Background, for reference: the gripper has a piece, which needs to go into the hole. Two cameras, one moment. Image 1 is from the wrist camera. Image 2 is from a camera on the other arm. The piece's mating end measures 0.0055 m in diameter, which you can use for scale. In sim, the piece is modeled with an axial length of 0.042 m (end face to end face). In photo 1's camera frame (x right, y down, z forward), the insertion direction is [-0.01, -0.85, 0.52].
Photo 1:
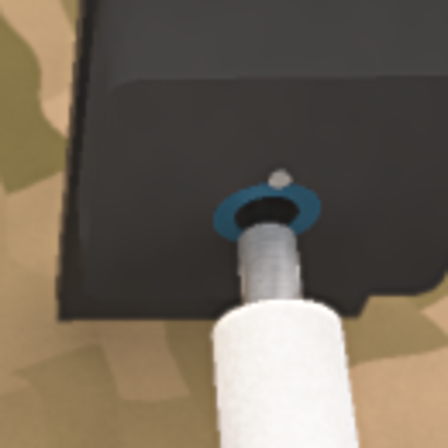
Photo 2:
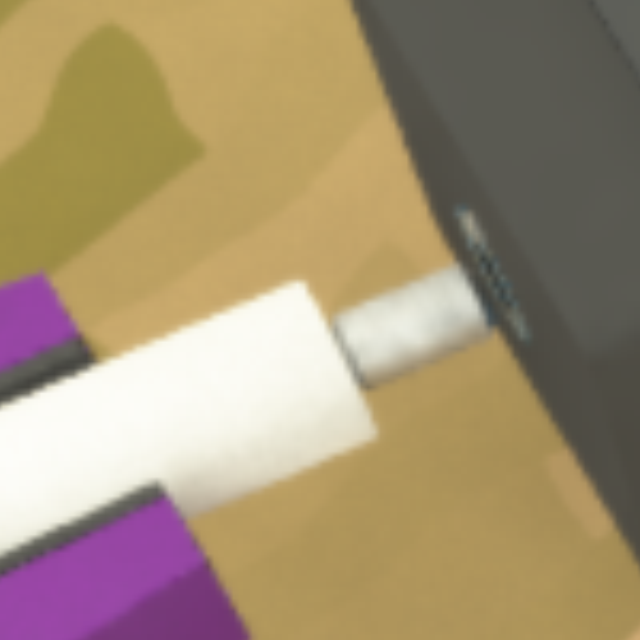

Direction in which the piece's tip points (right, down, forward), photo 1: [0.04, -0.86, 0.52]
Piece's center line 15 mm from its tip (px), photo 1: [280, 369]
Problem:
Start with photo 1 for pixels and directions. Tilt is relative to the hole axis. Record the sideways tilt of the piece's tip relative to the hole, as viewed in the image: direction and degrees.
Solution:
Right, 3°
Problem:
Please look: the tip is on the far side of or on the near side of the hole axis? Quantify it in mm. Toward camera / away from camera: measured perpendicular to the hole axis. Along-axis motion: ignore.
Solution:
1.6 mm to the far side
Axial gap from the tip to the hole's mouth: 1.1 mm
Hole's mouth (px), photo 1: [266, 214]
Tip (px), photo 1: [265, 233]
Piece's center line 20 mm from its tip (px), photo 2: [220, 410]
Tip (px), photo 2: [484, 296]
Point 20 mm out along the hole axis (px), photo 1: [297, 400]
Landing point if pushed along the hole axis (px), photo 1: [263, 223]
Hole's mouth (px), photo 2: [493, 275]
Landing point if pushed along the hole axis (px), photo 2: [499, 289]
